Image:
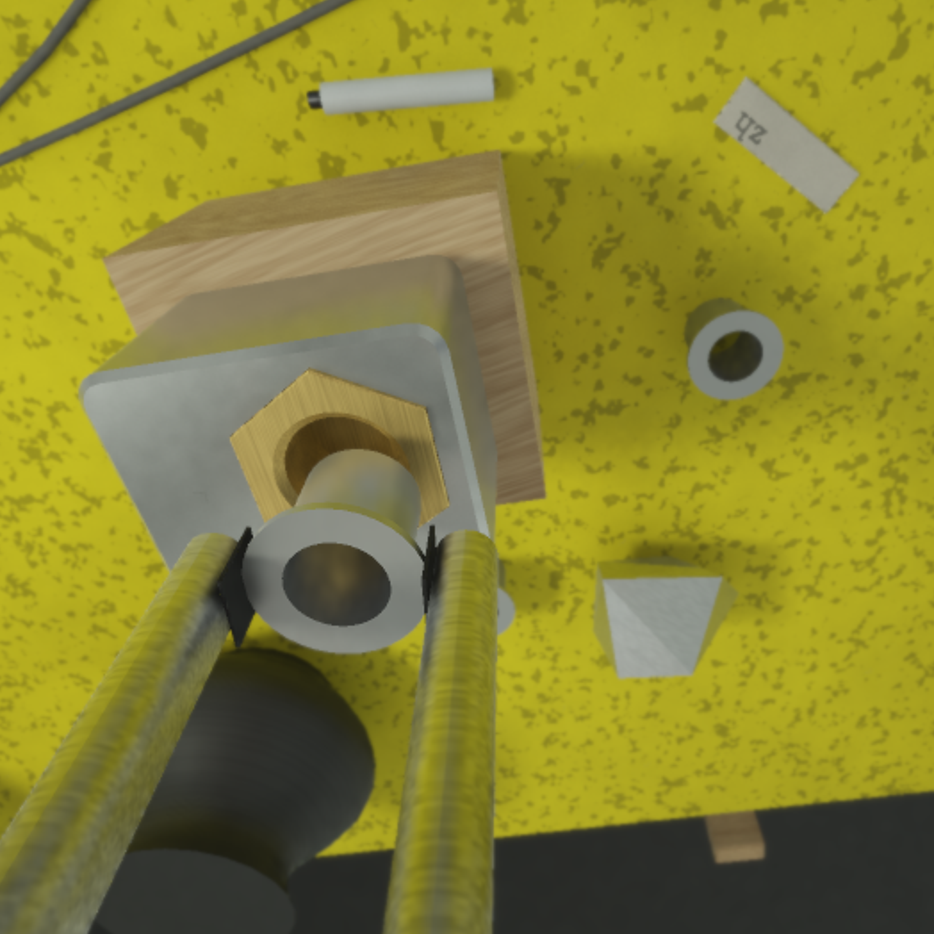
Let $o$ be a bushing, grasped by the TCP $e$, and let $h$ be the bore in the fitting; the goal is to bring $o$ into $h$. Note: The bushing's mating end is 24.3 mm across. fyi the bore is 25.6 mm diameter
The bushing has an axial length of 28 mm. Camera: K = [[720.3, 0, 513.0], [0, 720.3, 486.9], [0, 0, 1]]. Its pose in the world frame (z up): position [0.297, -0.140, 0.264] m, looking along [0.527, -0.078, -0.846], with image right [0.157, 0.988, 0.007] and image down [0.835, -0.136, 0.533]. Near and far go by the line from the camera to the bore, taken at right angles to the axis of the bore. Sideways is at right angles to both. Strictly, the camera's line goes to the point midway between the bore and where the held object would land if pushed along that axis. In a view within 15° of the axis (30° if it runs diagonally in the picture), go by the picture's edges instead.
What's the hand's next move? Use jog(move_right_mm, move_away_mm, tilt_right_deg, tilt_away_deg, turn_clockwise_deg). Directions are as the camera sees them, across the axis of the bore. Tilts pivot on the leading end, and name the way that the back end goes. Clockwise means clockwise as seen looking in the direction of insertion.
jog(-5.9, 0.1, 0, 0, 0)
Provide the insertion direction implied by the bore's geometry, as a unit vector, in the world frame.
[0.00, 0.00, -1.00]
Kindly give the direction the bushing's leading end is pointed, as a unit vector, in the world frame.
[0.00, 0.00, -1.00]
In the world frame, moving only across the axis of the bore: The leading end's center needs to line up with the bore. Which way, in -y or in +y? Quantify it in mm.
-y, 5.1 mm
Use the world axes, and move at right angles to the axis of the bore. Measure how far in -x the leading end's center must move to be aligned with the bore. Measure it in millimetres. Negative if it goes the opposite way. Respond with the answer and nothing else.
2.9
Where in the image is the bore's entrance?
(342, 474)
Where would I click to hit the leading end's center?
(363, 500)
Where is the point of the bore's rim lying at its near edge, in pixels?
(358, 425)
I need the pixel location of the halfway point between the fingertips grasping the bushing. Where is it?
(345, 557)
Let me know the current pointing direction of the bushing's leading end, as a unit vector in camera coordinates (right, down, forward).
[-0.01, -0.53, 0.85]
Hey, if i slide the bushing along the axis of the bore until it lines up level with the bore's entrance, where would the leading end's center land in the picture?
(368, 482)
